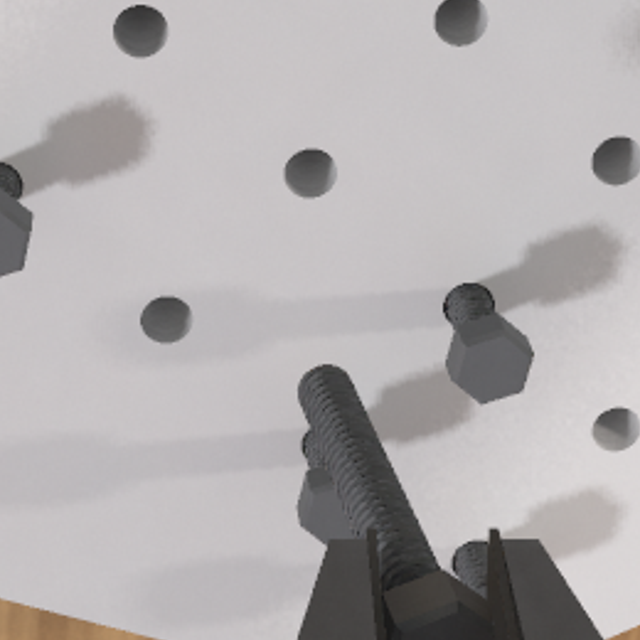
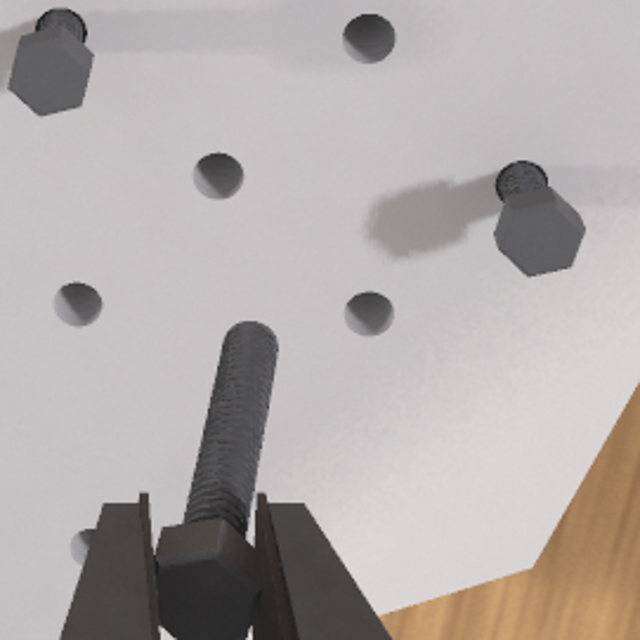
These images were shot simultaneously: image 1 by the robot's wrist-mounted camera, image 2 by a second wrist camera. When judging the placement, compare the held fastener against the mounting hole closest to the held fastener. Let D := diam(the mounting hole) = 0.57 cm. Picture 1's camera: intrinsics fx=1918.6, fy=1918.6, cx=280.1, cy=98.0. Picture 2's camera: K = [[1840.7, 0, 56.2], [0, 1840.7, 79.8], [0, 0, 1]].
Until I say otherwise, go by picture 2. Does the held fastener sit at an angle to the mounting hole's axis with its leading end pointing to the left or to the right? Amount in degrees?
right, 6.2°
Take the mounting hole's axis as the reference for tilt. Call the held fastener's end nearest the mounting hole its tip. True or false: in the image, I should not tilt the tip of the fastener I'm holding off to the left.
False
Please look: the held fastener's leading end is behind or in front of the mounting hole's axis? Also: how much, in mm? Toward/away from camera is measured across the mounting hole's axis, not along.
in front, 2 mm
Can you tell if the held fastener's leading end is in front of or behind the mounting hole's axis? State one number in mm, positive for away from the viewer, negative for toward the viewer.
-2
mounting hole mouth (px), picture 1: [310, 173]
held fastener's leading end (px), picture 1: [324, 388]
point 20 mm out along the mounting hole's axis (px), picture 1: [331, 254]
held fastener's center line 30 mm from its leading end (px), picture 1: [413, 592]
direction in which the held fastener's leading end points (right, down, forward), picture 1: [-0.19, -0.35, 0.92]
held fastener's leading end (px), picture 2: [251, 343]
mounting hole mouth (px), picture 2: [218, 176]
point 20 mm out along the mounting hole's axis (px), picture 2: [217, 256]
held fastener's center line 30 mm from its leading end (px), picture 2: [212, 537]
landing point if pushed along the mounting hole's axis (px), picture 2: [246, 159]
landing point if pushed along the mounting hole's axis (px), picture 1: [282, 193]
